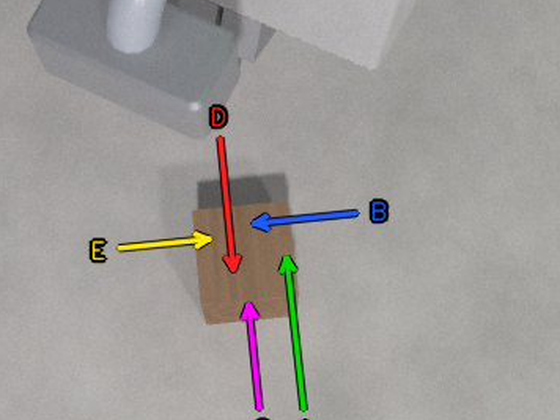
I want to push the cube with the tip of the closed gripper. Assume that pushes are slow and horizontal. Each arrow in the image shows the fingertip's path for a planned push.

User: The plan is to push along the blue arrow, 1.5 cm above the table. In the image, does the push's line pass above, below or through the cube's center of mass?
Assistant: Above it

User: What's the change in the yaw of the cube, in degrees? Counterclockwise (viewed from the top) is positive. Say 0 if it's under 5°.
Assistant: 32
